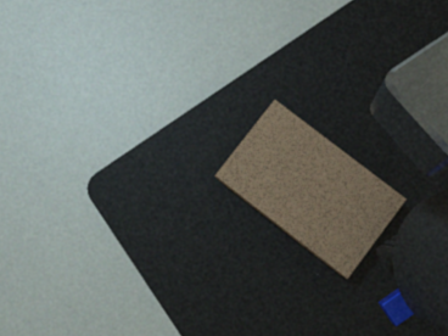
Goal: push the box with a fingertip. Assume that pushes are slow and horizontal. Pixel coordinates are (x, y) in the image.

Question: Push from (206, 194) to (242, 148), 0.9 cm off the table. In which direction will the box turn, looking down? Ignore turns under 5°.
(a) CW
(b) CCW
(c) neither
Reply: a
